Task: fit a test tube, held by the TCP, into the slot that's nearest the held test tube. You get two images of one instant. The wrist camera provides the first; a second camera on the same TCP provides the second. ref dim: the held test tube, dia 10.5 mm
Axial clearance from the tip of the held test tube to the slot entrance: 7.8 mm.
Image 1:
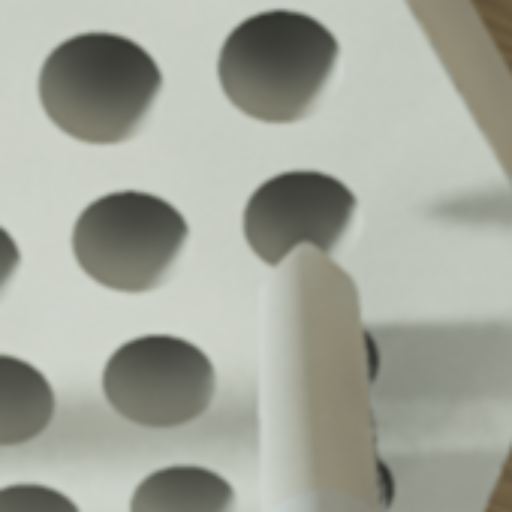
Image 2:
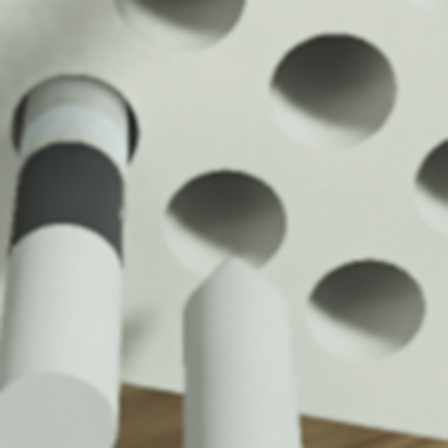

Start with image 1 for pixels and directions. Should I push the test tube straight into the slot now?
Yes. It's lined up and straight, so guide it straight in.
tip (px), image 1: (305, 253)
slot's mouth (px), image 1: (302, 222)
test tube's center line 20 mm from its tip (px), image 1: (312, 360)
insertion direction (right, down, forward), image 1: [-0.05, -0.57, 0.82]
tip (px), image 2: (232, 268)
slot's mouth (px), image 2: (225, 224)
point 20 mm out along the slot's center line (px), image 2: (230, 326)
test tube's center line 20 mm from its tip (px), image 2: (238, 377)
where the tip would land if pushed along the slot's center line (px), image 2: (230, 230)
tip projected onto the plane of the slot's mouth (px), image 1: (303, 215)
